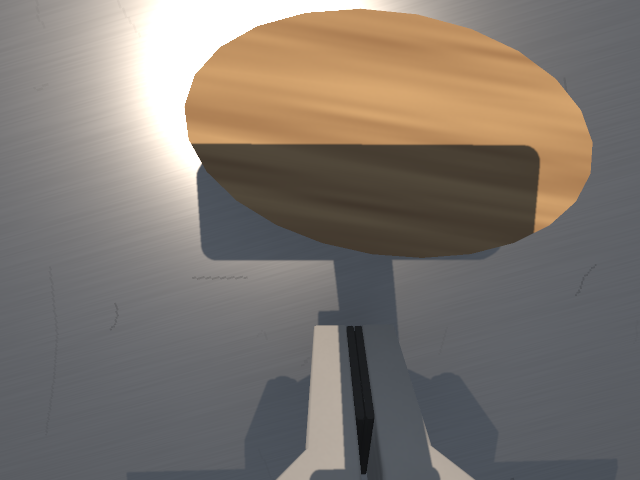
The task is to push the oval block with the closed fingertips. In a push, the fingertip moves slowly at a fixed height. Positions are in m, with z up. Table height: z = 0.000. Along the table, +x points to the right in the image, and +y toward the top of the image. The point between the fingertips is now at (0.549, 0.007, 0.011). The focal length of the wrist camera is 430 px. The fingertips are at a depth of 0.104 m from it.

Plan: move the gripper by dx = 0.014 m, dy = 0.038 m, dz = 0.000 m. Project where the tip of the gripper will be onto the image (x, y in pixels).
(418, 199)

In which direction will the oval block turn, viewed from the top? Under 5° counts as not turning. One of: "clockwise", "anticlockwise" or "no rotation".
anticlockwise
